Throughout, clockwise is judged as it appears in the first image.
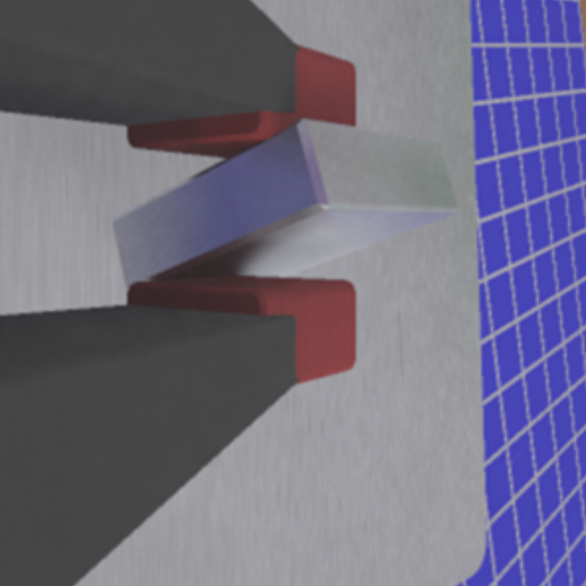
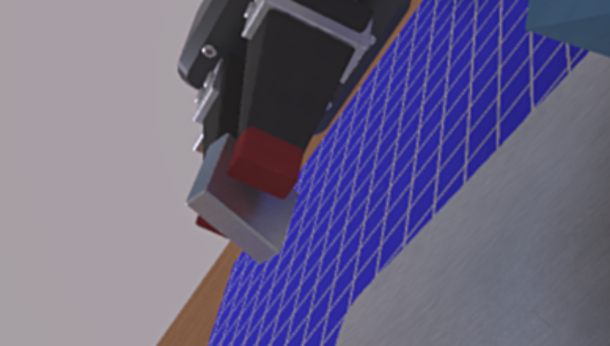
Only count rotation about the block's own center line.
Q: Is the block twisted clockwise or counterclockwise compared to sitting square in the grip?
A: Counterclockwise
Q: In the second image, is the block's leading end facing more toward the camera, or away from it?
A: Toward
